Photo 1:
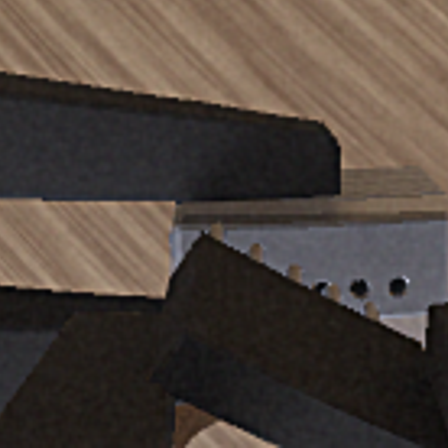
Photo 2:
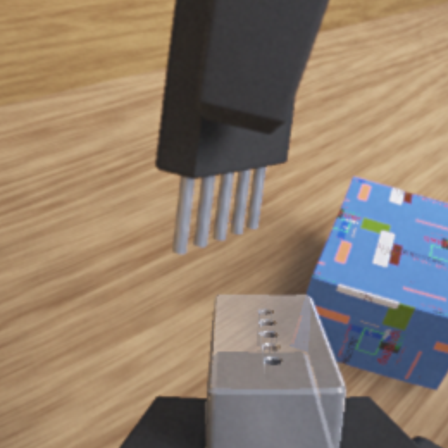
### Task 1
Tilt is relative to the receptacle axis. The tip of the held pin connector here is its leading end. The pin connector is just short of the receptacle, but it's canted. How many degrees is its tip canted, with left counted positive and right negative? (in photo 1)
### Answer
-3°

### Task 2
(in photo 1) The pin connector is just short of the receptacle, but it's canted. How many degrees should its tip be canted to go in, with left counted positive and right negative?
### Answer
+3°

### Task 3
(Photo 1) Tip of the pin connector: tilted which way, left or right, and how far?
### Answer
3° to the right

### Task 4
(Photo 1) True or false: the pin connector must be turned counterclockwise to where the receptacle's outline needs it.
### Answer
True

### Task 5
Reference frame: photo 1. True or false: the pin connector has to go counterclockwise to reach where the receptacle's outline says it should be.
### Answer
True.

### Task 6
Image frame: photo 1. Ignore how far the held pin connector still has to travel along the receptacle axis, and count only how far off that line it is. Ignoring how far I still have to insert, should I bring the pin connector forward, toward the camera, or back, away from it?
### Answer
I should bring it back.

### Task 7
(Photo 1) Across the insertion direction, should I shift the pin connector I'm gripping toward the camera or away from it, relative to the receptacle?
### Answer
I should shift it away from the camera.

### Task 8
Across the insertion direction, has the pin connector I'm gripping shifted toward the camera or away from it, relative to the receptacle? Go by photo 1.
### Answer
It has shifted toward the camera.

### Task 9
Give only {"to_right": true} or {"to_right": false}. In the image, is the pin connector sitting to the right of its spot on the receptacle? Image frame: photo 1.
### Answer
{"to_right": false}

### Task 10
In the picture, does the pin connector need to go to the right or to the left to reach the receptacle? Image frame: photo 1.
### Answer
It needs to go to the right.

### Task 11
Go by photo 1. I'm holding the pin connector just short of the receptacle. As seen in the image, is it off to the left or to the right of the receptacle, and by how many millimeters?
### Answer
To the left, 1.9 mm

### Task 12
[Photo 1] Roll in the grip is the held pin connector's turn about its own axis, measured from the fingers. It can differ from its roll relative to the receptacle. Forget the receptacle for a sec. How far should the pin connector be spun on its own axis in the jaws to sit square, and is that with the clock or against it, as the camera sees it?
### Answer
31 degrees against the clock

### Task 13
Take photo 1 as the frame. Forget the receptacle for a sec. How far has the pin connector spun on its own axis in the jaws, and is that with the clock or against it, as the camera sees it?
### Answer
31 degrees with the clock

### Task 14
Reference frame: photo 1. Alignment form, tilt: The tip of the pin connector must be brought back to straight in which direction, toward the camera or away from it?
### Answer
The tip must be brought back 5° away from the camera.
